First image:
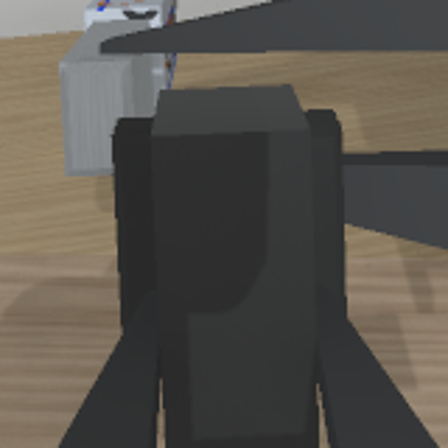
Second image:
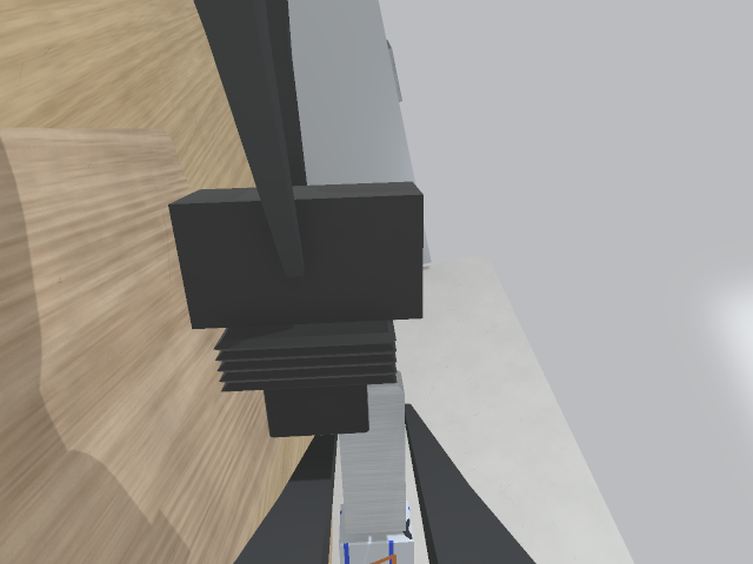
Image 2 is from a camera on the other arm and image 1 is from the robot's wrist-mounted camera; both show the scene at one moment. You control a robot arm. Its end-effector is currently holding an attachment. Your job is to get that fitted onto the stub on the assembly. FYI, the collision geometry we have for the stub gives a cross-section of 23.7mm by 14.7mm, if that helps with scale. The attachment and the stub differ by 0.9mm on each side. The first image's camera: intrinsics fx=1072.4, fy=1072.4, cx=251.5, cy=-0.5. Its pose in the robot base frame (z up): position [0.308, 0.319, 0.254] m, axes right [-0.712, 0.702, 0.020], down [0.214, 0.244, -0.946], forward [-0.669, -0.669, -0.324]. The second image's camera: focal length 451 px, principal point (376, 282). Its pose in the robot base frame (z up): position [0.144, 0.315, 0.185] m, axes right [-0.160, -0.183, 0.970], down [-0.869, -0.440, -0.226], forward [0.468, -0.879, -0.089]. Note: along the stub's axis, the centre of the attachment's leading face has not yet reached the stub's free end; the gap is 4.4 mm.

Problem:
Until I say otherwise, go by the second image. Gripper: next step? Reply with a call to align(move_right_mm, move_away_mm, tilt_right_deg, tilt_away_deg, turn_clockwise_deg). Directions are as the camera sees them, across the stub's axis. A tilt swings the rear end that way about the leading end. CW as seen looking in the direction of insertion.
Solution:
align(16.4, 24.9, 0, 1, 0)
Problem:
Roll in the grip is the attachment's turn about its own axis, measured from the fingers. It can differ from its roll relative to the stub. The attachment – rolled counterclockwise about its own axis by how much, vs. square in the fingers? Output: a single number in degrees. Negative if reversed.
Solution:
0
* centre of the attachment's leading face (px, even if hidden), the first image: (227, 194)
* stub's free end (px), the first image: (97, 121)
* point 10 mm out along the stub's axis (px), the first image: (91, 133)
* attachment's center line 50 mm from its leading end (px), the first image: (234, 290)
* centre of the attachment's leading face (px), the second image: (321, 414)
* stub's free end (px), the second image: (369, 378)
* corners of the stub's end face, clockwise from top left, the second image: (342, 372), (395, 369), (398, 385), (341, 388)
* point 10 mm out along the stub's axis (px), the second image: (368, 354)
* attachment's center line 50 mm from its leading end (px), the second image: (307, 256)
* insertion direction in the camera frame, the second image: [0.03, 0.94, 0.34]
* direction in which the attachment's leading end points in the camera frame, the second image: [0.03, 0.94, 0.35]
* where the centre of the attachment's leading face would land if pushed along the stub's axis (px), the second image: (322, 426)
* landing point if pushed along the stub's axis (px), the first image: (227, 187)
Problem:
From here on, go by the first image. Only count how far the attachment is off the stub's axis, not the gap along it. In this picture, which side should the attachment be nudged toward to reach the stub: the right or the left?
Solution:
It should be nudged toward the left.
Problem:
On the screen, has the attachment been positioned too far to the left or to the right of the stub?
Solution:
It has been positioned too far to the right.
